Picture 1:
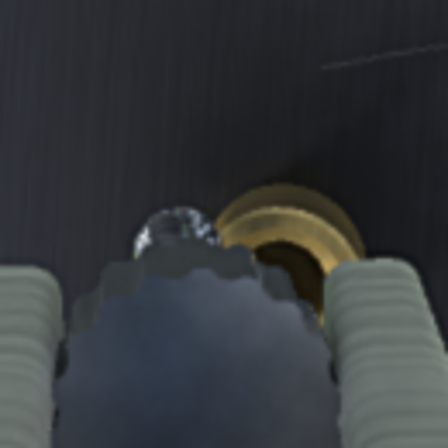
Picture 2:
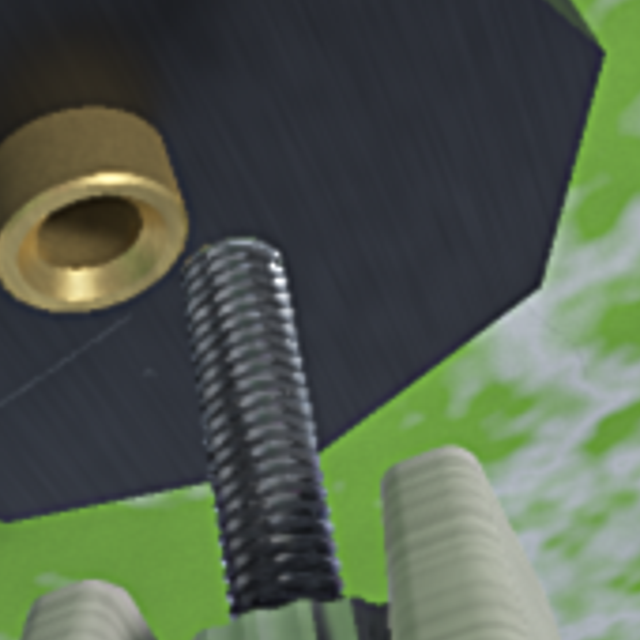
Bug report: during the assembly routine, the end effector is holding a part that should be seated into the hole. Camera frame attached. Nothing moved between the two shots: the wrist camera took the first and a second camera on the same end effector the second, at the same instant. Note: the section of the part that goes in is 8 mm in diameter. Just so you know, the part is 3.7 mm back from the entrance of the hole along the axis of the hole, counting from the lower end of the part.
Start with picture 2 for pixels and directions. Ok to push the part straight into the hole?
Not yet. Swing the part's tail end 8 degrees right and 4 degrees closer to the camera, pivoting on its tip. Shift the part 10 mm left and 3 mm closer to the camera. Then guide it straight in.
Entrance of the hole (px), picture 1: [281, 293]
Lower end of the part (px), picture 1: [179, 250]
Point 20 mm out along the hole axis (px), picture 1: [267, 384]
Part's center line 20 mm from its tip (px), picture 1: [187, 325]
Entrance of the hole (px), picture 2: [93, 248]
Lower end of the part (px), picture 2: [231, 265]
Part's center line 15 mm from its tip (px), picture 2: [260, 443]
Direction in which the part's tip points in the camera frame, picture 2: [-0.14, -0.69, 0.71]
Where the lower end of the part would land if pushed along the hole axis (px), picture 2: [218, 230]
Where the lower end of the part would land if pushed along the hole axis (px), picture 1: [183, 236]
